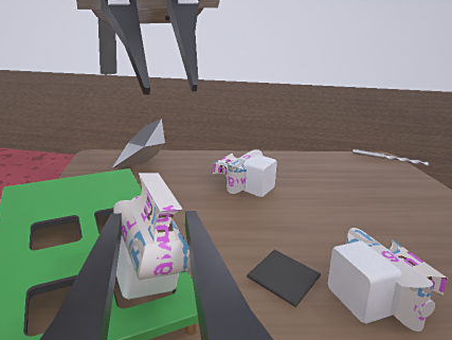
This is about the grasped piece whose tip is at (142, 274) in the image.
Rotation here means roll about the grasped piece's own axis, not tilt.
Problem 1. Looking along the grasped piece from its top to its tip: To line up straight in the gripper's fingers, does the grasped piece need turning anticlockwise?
no

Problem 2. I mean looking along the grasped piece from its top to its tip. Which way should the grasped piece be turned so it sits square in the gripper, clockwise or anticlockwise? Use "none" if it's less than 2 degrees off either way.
clockwise
